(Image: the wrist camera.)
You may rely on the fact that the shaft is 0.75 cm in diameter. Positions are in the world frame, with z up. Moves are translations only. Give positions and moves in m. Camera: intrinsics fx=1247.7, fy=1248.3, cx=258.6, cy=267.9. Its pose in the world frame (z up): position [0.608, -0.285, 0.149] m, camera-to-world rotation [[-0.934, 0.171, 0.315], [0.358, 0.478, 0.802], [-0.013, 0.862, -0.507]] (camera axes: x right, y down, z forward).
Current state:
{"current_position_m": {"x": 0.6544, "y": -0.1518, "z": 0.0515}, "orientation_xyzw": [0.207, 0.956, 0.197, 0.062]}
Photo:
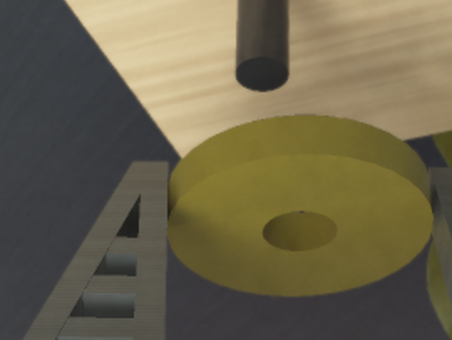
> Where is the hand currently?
{"x": 0.6544, "y": -0.1518, "z": 0.0515}
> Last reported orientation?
[0.207, 0.956, 0.197, 0.062]
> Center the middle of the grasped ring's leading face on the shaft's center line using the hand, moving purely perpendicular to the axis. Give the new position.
{"x": 0.6567, "y": -0.1602, "z": 0.0515}
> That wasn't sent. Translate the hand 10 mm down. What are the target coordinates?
{"x": 0.6544, "y": -0.1518, "z": 0.0415}
